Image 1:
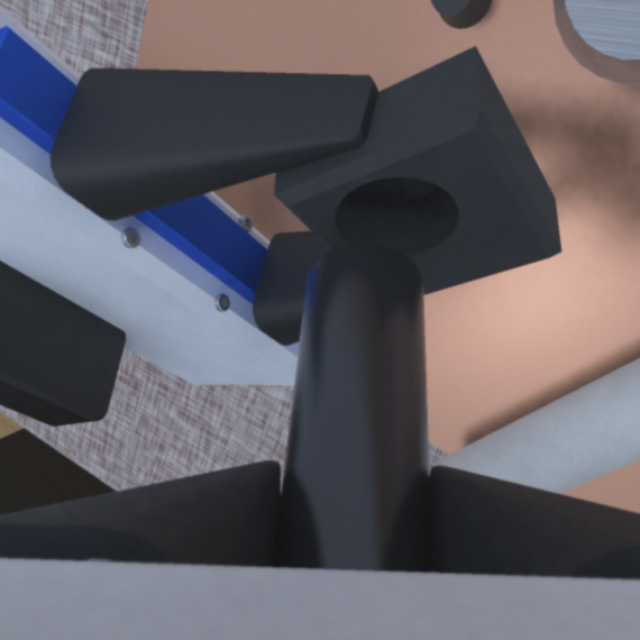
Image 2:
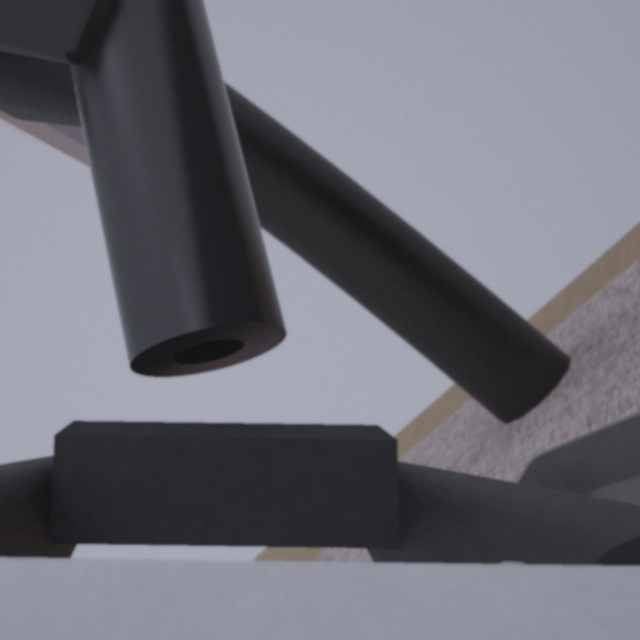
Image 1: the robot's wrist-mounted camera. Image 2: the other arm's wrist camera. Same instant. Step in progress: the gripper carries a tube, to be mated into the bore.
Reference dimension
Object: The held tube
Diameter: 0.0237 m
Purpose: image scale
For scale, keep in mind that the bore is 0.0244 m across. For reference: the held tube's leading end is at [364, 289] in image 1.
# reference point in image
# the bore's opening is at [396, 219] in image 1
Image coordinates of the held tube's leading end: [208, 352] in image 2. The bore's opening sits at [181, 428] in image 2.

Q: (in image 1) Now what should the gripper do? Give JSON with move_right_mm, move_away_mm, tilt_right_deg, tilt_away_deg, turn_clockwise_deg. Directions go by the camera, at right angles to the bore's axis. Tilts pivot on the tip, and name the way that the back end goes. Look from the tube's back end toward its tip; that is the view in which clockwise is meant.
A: {"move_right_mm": 6.3, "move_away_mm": -8.3, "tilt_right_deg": 1, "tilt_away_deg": 14, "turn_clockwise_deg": 0}
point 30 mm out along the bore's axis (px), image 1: [397, 354]
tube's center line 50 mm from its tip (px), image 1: [354, 505]
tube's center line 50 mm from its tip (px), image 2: [143, 63]
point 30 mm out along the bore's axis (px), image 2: [184, 246]
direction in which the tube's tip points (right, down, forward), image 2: [0.21, 0.96, -0.21]
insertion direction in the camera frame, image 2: [-0.01, 0.99, -0.10]
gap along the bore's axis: 0.011 m
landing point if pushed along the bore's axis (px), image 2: [207, 425]
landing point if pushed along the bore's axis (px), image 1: [365, 245]
